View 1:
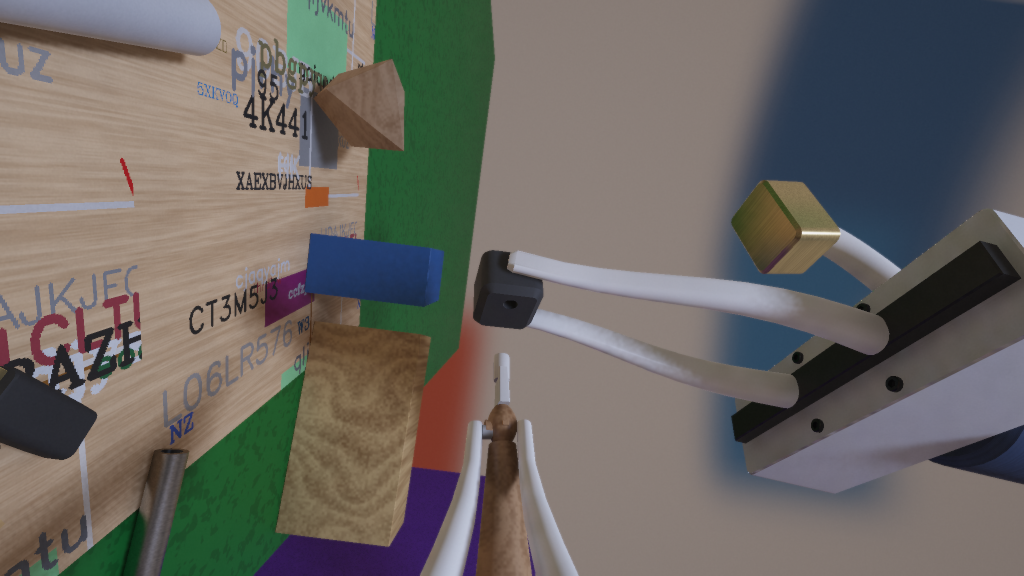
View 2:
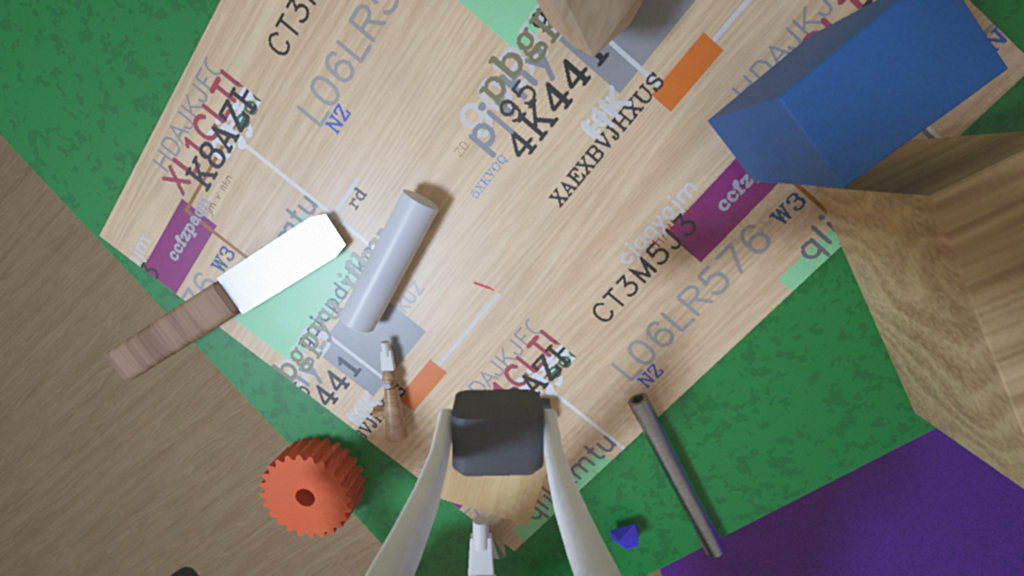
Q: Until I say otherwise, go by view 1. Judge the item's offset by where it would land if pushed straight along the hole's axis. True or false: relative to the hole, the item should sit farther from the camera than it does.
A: True
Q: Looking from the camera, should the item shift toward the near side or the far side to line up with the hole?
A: Far side
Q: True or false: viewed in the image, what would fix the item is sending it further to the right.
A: True
